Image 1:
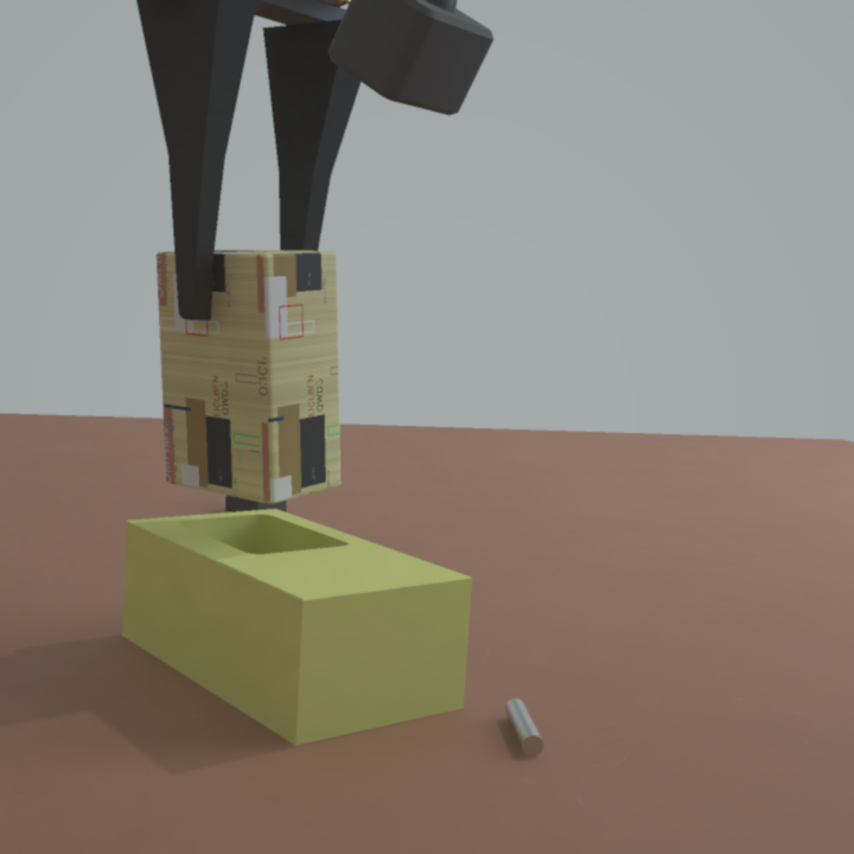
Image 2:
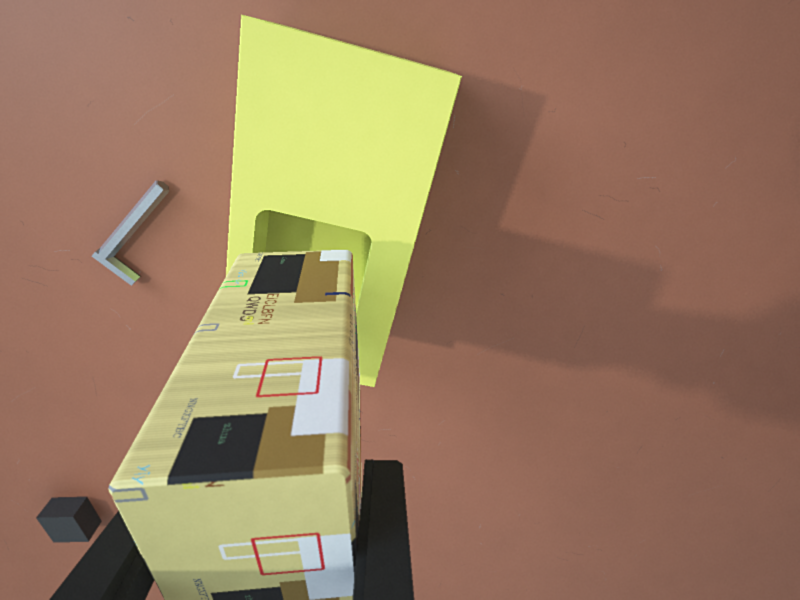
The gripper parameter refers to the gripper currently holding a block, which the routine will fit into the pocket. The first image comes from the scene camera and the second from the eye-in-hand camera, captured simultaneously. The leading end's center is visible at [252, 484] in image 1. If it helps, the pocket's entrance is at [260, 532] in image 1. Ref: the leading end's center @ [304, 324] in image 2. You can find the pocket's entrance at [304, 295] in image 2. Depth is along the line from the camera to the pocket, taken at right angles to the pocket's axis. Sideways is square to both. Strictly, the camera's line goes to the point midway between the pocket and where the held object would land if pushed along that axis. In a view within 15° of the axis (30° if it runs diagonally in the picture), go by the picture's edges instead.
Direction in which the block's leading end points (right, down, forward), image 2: [-0.09, -0.50, 0.86]
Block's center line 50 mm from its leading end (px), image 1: [247, 328]

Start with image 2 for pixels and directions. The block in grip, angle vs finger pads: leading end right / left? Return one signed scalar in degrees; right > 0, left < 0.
-5
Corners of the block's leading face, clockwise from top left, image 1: [166, 482], [236, 467], [340, 485], [271, 504]
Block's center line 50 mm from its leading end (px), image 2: [280, 458]

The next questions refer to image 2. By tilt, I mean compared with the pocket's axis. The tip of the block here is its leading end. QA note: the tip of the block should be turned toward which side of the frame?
Right

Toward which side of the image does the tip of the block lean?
Left
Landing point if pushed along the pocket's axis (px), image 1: [250, 533]
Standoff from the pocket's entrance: 15.9 mm

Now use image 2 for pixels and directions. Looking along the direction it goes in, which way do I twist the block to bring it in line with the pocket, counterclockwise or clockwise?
Twist it 14° clockwise.

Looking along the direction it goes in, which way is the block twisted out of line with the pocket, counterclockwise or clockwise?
It's twisted 14° counterclockwise out of line.
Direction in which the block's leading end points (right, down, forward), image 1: [0.01, 0.98, 0.17]
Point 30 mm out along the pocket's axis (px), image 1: [264, 440]
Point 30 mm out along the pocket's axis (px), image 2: [283, 348]
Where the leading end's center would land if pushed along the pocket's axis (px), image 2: [313, 299]

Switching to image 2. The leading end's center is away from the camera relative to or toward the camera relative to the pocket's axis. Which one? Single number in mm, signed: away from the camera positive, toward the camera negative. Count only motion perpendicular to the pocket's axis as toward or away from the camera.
0.1
